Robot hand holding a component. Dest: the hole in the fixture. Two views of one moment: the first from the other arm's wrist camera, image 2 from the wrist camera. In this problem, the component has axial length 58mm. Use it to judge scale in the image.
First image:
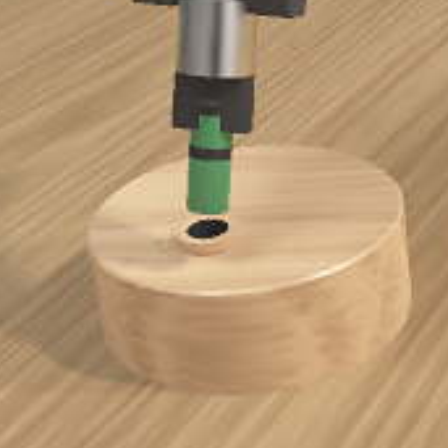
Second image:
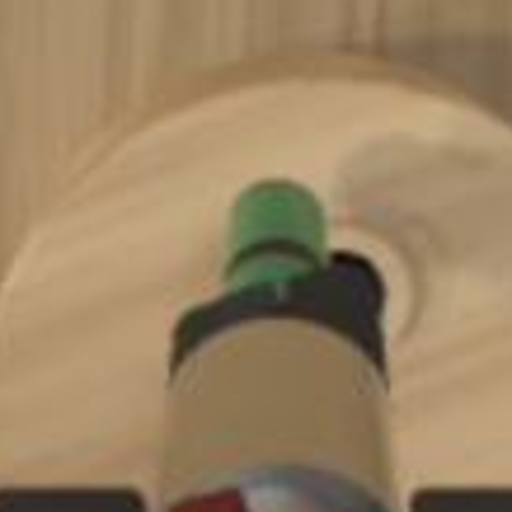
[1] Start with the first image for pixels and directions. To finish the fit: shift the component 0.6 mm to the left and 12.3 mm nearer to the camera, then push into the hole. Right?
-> No. That move goes the wrong way. Tilt the component's tail end 11 degrees to the left and 11 degrees nearer to the camera, pivoting on its tip. Shift the component 0.6 mm to the left and 12.3 mm further from the camera. Then push it straight in.
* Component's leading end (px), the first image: x=207, y=209
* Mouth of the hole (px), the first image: x=207, y=228
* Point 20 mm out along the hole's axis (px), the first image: x=195, y=144
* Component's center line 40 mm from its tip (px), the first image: x=218, y=14
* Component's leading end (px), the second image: x=275, y=219
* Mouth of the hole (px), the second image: x=340, y=296
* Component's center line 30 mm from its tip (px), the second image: x=277, y=432
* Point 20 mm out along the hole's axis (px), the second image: x=368, y=366
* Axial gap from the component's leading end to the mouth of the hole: 10.6 mm
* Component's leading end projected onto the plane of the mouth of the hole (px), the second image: x=268, y=194
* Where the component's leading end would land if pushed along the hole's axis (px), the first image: x=214, y=255
